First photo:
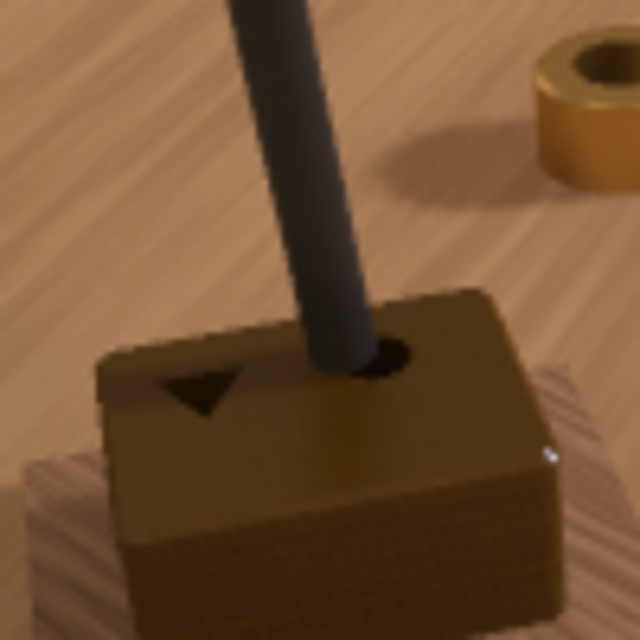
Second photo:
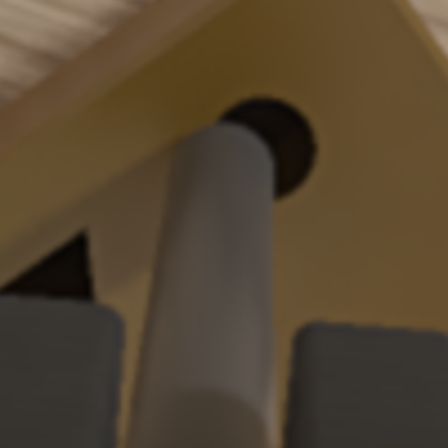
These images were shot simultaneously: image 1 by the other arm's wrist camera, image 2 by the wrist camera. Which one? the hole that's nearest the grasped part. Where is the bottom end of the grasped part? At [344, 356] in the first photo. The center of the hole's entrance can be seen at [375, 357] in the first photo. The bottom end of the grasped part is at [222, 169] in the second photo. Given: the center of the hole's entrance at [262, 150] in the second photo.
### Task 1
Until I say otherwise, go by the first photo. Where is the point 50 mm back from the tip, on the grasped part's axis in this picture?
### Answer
[277, 52]
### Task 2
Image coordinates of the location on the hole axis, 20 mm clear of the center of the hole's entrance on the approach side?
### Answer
[362, 239]
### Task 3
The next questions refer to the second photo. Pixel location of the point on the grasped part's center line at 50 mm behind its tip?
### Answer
[204, 389]
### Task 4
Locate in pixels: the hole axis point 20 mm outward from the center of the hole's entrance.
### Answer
[272, 204]
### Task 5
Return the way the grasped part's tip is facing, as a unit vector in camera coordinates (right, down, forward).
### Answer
[0.00, -0.30, 0.96]
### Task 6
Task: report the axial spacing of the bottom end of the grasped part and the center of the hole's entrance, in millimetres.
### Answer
0.5 mm
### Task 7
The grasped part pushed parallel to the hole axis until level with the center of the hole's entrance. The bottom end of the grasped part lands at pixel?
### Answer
[222, 168]
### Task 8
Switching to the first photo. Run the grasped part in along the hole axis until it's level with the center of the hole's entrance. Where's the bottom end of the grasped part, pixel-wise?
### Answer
[345, 359]
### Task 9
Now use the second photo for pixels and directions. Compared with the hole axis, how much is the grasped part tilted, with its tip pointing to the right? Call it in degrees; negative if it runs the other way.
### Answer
2.8
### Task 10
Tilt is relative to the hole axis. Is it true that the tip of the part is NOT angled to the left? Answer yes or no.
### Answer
yes
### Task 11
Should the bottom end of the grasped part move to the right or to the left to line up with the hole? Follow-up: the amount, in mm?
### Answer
Right, 4.0 mm
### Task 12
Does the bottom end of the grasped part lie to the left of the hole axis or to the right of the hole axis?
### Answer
Left
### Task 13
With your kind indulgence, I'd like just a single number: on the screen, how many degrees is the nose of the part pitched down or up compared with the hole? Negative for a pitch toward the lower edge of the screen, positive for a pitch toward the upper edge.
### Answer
+3.8°
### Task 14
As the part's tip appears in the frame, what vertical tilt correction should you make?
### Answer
Tip tilted down
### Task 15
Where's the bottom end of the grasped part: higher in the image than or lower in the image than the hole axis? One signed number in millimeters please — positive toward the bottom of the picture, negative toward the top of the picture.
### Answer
1.8
